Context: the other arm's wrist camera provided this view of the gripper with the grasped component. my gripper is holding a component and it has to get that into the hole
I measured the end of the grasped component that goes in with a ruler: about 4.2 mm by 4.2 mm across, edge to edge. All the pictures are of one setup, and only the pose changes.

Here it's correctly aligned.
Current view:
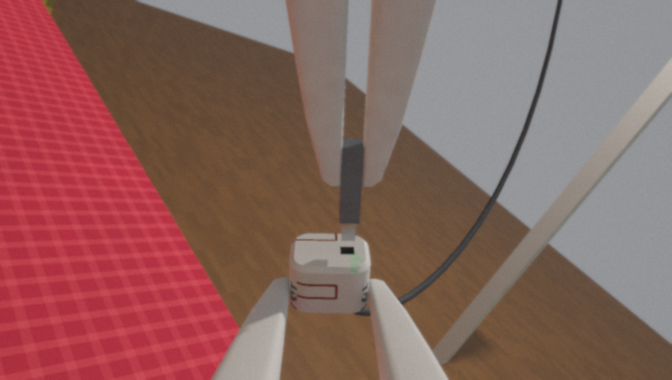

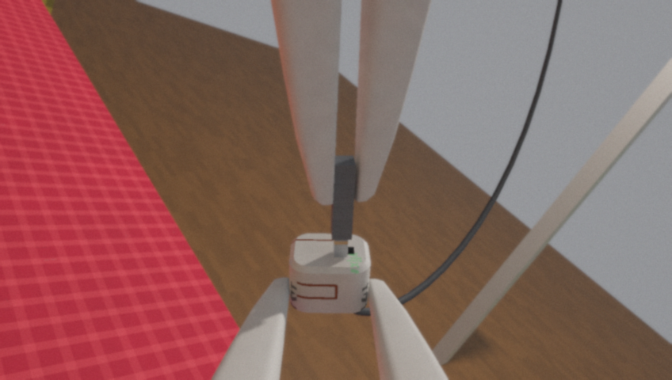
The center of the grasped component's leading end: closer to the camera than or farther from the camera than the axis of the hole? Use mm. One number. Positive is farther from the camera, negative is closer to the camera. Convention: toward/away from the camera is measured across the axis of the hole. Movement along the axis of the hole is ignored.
-3

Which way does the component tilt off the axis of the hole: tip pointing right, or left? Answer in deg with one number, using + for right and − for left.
0

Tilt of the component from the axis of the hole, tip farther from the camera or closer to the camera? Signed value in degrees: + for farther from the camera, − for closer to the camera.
0

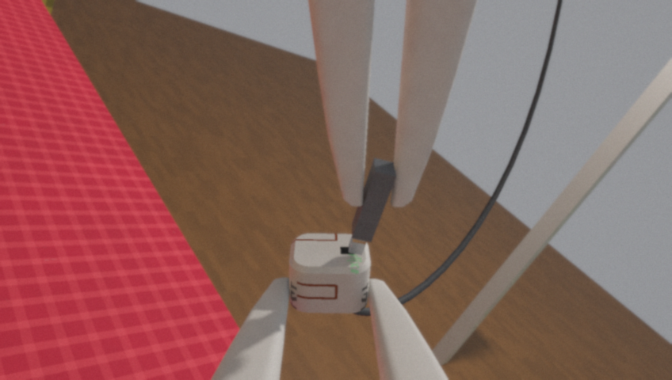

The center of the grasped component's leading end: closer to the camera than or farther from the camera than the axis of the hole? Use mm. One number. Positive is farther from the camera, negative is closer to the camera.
-2

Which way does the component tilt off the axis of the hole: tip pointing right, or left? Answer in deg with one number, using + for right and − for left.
-13

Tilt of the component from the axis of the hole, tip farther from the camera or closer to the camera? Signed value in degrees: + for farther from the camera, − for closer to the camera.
8

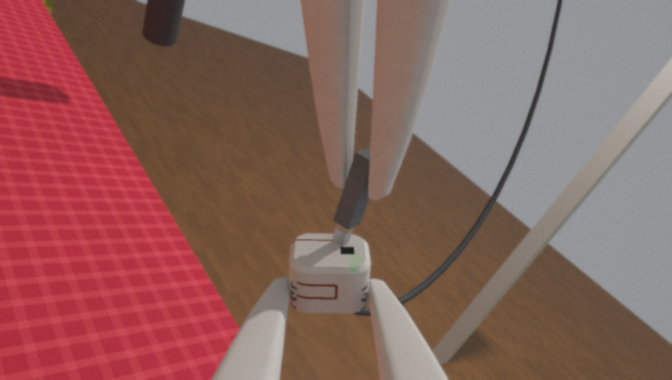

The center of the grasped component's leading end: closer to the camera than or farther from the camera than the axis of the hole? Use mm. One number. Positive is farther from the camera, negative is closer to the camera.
4

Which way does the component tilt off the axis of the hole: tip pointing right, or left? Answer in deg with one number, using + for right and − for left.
-14

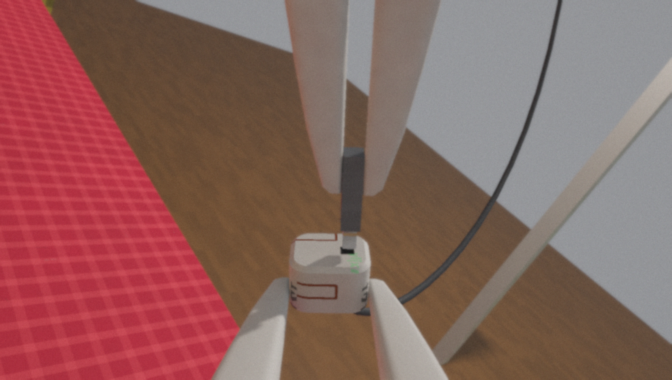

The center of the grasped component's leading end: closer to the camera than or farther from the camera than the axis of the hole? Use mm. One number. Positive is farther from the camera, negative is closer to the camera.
-1

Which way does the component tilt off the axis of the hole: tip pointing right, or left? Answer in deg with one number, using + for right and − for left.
0

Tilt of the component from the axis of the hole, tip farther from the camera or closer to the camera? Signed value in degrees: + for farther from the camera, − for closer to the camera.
0
